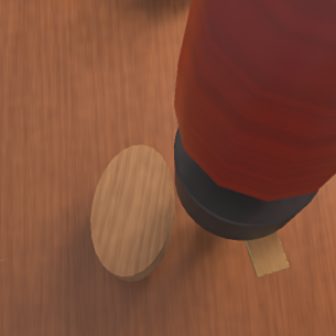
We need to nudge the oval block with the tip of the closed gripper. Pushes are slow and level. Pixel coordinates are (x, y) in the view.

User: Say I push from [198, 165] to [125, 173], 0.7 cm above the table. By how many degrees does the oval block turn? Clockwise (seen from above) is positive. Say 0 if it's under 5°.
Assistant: -36
